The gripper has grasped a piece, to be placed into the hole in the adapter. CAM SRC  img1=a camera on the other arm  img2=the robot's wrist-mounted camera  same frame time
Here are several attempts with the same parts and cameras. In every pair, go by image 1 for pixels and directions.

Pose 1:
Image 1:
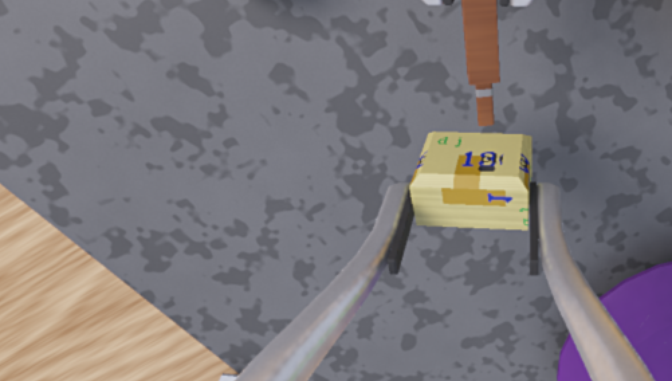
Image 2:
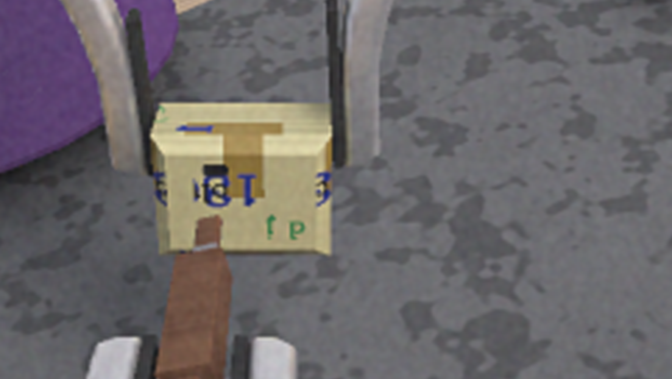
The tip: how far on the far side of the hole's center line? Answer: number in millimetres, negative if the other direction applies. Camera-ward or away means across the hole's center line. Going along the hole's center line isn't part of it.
+3
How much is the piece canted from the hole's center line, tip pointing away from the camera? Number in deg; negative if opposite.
-4

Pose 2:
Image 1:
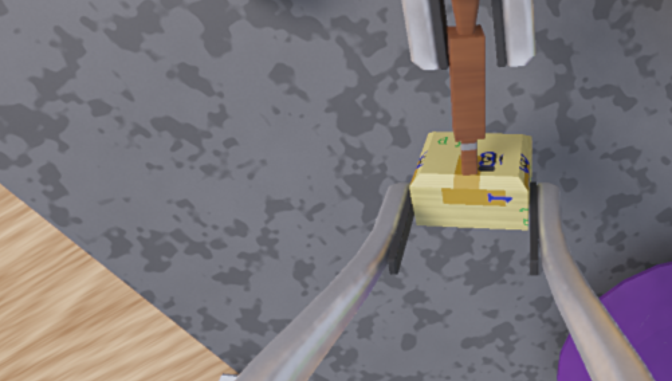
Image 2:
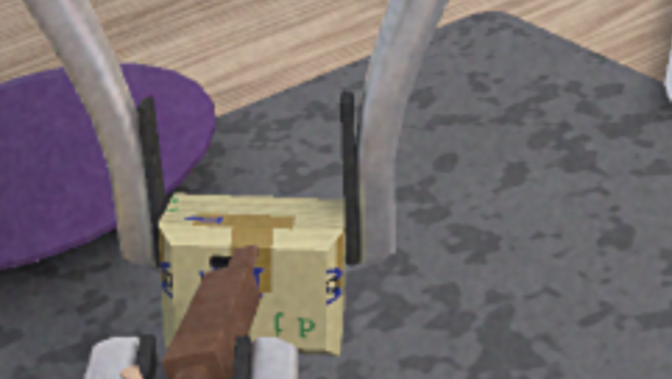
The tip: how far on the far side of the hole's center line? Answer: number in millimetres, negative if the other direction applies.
-1
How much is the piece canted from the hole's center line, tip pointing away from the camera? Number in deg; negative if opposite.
0
